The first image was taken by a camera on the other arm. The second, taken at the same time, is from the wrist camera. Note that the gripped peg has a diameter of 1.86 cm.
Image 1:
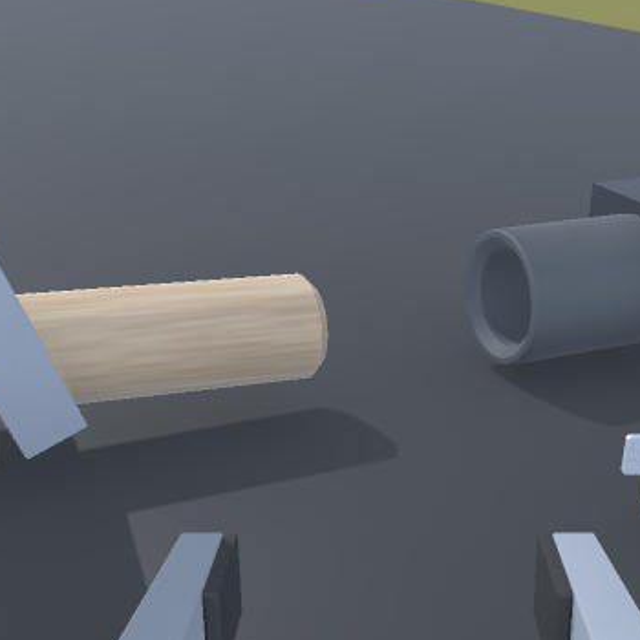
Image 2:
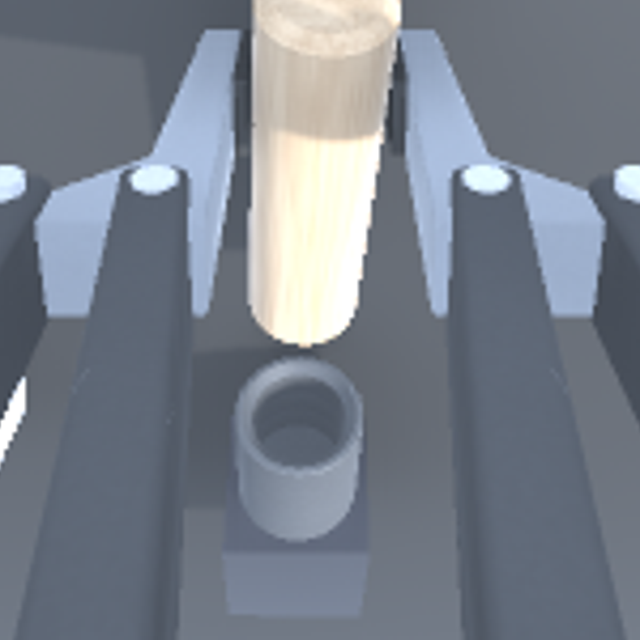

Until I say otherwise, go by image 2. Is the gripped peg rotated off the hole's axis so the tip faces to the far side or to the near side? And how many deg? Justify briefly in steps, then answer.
Tip at (302, 302)
50 mm back along its center line: (318, 116)
If it were straight, that would be at (307, 106)
The difference has a component of 9.9 px to the near side
At about 5.07 px/mm, that's 9.9 / 5.07 = 2.0 mm
Its rear end leans asin(2.0 / 50) = 2° that way, so its tip points to the far side
Answer: Far side, 2°
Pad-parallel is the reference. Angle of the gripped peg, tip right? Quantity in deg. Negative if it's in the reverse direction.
-3
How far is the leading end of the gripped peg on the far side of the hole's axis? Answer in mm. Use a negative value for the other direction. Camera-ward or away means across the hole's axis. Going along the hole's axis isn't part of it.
-0.1
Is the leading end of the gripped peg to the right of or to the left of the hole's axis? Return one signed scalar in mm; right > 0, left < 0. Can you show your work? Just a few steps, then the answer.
Tip at (302, 302), hole at (299, 412)
Gap along the axis ≈ 40.2 mm
Pushed straight in, it lands at (299, 413)
Its miss has a component of 0.1 px right
Scale that way ≈ 4.92 px/mm
Offset = 0.1 / 4.92 = 0.0 mm
Answer: 0.0
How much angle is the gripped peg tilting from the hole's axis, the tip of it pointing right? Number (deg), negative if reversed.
-2
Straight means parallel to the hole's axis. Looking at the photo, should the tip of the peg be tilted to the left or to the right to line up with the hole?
To the right.
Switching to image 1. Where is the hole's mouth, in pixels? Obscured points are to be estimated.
(497, 298)
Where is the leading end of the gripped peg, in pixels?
(311, 325)
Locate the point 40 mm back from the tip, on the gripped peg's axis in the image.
(93, 346)
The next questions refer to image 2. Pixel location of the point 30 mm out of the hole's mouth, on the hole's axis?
(301, 333)
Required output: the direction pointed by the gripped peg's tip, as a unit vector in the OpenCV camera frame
[-0.06, 0.69, 0.73]
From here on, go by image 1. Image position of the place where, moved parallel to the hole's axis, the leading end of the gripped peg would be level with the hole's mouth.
(497, 298)
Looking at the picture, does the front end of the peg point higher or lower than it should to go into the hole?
lower
